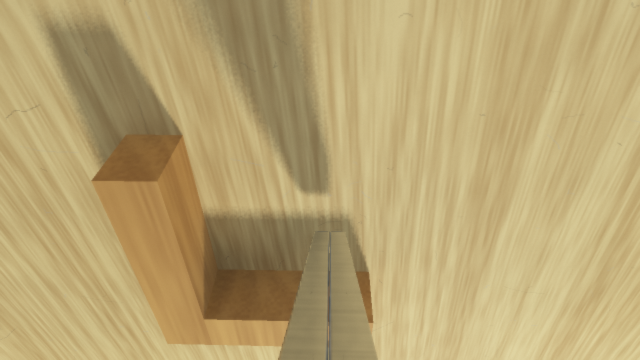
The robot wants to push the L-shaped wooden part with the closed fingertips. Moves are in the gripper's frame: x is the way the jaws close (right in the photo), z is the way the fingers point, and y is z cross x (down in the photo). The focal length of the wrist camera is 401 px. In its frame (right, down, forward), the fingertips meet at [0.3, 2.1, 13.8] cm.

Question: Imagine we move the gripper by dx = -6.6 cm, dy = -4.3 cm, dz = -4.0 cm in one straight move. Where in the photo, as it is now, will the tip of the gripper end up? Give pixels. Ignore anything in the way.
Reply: [3, 235]

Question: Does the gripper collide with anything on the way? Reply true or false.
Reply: false

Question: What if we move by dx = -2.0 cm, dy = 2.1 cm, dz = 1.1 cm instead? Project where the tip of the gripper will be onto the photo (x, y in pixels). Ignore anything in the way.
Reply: [279, 254]
